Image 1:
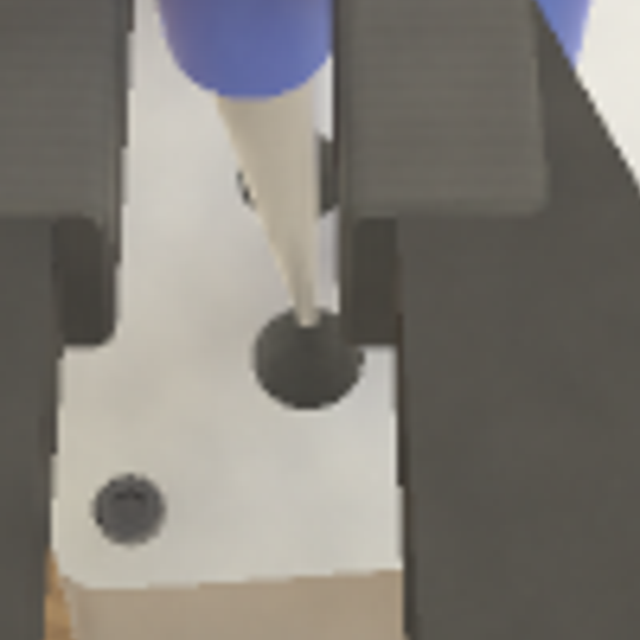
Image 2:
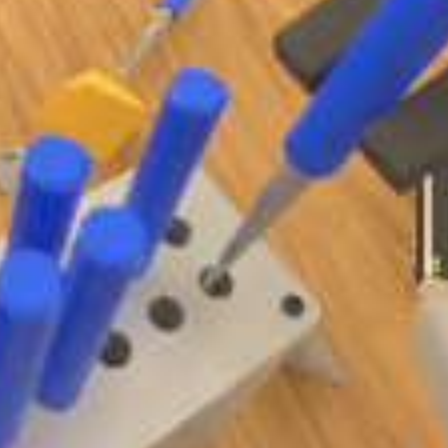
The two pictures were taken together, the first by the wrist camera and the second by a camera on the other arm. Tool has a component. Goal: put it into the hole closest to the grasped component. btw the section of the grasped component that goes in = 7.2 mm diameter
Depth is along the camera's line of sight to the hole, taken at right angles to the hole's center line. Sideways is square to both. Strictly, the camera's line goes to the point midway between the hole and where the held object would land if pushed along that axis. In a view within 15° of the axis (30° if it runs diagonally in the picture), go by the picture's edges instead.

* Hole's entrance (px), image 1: [307, 358]
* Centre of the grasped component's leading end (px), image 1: [308, 317]
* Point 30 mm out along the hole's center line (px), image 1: [313, 219]
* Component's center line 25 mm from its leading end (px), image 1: [286, 200]
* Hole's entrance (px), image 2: [216, 281]
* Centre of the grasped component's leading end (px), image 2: [205, 287]
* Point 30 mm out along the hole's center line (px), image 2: [261, 209]
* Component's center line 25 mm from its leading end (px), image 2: [246, 235]
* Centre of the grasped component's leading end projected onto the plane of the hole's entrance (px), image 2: [205, 287]
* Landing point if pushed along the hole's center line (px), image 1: [308, 318]

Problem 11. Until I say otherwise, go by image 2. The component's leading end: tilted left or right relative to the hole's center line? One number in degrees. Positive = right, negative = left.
-3.5

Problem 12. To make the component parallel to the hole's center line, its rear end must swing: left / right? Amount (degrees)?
Left, 3.5 degrees

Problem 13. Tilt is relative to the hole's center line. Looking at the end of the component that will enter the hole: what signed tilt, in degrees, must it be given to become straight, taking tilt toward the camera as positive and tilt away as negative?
1.7°

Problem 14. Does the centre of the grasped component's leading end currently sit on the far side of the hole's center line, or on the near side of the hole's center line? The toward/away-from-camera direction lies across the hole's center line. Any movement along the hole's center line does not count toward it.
Near side

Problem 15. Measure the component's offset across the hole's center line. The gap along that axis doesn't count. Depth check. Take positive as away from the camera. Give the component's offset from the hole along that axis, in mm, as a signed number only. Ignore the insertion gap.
-2.7
